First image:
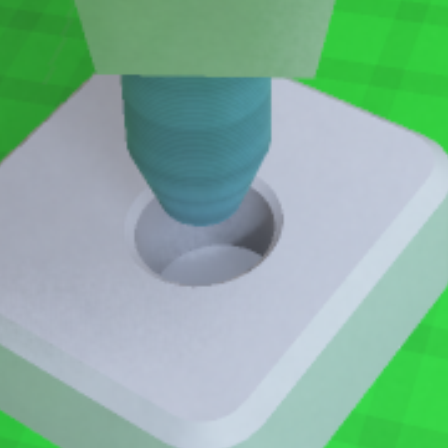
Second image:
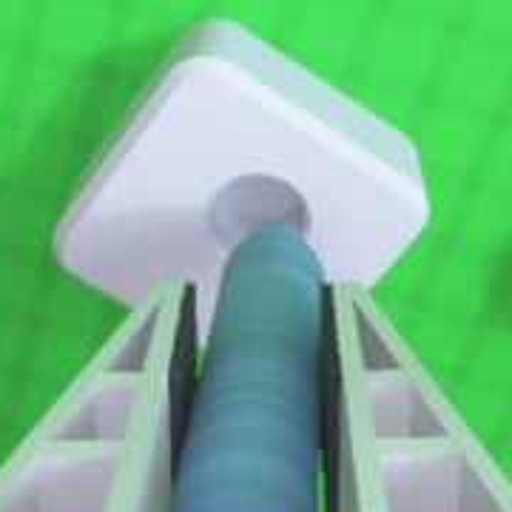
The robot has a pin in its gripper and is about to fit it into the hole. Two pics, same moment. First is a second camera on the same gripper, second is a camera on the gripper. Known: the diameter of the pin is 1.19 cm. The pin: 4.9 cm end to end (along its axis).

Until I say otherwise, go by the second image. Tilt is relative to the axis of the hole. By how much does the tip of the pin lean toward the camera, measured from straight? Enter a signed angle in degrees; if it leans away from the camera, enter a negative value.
-5°

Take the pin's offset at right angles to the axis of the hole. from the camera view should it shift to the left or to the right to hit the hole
to the left

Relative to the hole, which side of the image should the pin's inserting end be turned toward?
Left

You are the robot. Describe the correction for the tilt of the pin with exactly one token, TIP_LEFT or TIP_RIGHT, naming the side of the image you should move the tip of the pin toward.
TIP_LEFT

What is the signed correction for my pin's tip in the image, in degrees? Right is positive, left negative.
-2°

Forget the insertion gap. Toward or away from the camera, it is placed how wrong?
Too much toward the camera

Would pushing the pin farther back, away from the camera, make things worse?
No

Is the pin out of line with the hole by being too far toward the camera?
Yes
